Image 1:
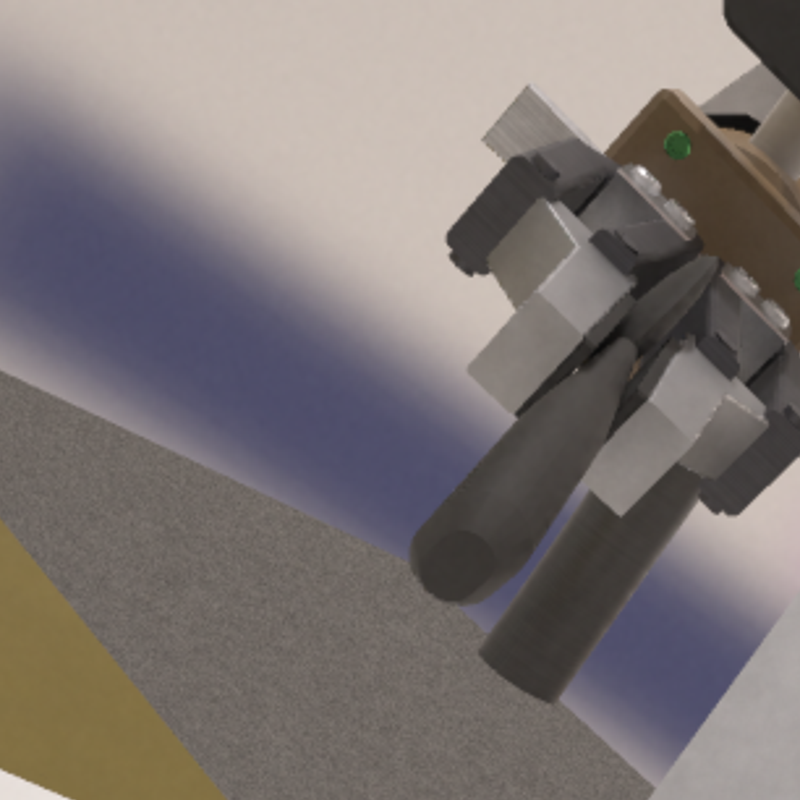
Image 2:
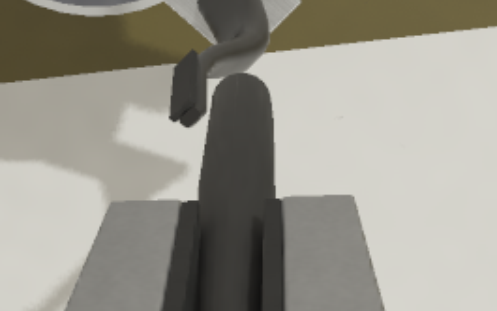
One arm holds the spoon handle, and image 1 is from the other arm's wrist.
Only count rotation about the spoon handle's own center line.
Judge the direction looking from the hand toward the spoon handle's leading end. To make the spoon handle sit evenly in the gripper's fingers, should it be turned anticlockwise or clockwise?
Clockwise
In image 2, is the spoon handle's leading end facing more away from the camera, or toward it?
Away
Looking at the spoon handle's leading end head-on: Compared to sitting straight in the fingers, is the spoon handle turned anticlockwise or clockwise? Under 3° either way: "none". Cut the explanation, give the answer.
Clockwise
